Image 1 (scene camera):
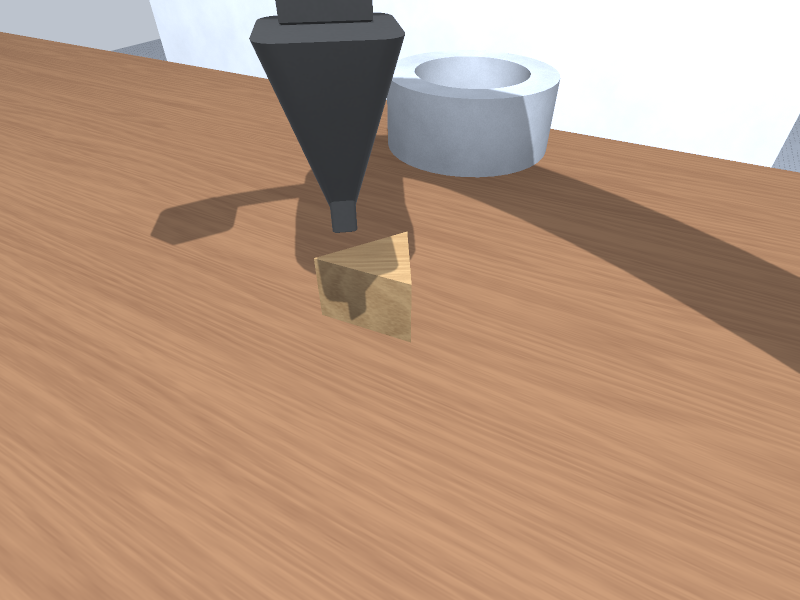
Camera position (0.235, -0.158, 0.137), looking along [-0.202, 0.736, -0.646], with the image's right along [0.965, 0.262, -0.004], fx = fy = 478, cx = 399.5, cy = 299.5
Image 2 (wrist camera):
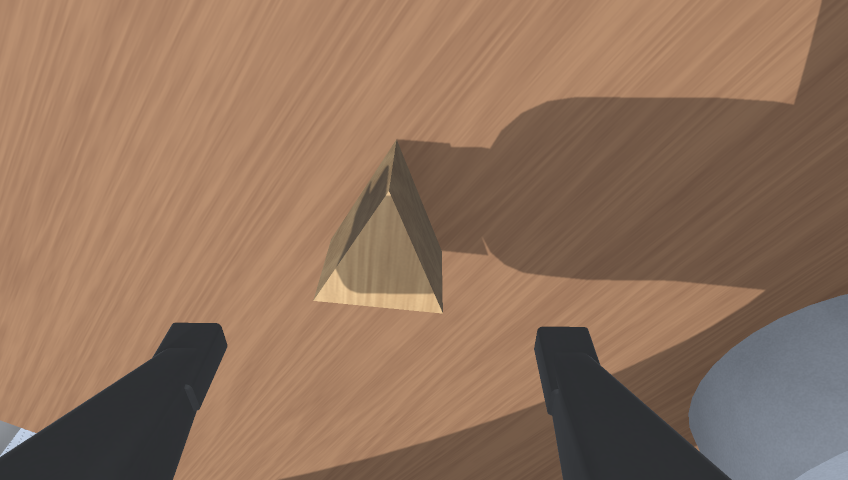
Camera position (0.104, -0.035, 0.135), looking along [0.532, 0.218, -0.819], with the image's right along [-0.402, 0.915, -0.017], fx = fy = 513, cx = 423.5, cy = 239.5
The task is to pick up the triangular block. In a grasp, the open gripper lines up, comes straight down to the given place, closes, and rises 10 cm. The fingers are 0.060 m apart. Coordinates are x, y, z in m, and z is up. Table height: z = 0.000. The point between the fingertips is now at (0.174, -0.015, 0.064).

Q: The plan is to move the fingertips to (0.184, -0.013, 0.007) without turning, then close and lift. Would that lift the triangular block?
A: Yes.
